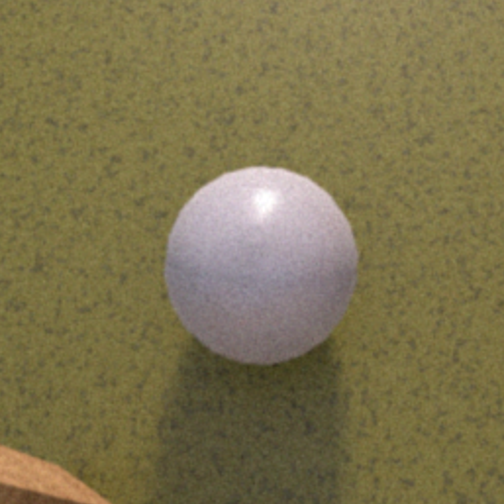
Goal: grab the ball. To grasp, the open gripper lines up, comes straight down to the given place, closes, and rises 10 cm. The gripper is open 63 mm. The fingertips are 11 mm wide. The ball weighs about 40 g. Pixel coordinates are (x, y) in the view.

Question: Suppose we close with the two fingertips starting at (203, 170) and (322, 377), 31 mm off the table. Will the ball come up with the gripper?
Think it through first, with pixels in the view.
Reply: Way in: clear.
The fingers overlap it by 19 mm from their tips.
Width at the pads: 47 mm
Once gripped, the pads press on it about 10° from head-on.
Weight: about 40 g
Center of mass: (261, 263), 2 mm horizontally from the middle of where it's gripped
The pads can hold that.
Answer: Yes.
